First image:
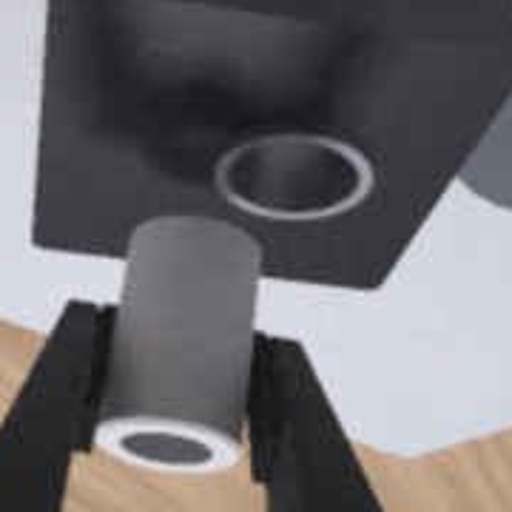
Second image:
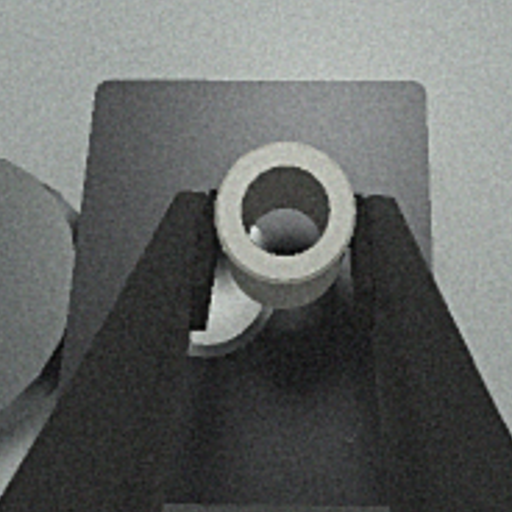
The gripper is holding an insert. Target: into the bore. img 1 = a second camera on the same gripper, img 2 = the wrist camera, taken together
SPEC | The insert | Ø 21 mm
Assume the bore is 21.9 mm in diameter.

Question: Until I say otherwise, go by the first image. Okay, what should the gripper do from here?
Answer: Tilt the insert's rear end 4 degrees right, pivoting on its leading end. Move the insert 15.3 mm right and 1.9 mm to the near side. Then push it straight in.
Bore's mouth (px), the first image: (293, 179)
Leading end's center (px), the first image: (195, 249)
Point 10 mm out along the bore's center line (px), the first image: (292, 232)
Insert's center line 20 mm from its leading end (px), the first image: (178, 370)
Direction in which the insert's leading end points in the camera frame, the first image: [0.11, -0.77, 0.62]
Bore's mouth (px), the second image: (209, 282)
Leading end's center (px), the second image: (284, 246)
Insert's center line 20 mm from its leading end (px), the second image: (285, 224)
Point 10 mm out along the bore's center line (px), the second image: (202, 274)
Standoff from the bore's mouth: 12.8 mm
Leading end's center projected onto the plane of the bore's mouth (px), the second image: (288, 257)
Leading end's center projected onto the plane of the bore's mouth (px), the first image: (201, 181)
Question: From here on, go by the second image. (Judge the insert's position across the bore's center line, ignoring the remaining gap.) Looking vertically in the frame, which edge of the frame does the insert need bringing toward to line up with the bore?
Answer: The bottom edge
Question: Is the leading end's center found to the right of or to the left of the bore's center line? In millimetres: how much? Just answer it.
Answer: 14.8 mm right
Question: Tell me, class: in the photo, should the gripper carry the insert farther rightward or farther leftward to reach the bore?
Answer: It should carry it farther leftward.
